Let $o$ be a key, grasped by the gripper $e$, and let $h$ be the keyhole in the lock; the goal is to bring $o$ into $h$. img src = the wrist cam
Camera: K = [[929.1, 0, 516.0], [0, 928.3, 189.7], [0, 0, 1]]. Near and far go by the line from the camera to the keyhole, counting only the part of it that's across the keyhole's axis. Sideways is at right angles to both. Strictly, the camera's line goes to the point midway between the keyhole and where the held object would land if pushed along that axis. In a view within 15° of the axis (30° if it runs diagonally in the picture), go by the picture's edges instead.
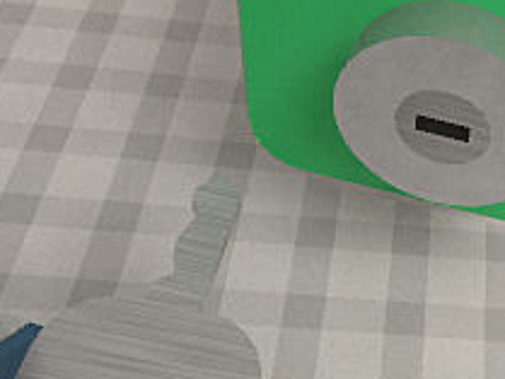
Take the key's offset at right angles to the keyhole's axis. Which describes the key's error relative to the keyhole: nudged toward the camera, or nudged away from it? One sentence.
It's nudged away from the camera.
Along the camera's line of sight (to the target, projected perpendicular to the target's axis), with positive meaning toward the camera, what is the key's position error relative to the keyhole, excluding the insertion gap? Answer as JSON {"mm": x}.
{"mm": -25.5}
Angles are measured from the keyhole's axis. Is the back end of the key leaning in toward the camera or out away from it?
away
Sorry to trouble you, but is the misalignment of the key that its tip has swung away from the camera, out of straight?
No
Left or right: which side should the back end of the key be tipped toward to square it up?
Left
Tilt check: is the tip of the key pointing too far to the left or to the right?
left
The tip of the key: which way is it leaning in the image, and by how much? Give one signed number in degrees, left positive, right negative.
6°
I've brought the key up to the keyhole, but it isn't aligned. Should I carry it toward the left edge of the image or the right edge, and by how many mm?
The right edge, 23.0 mm
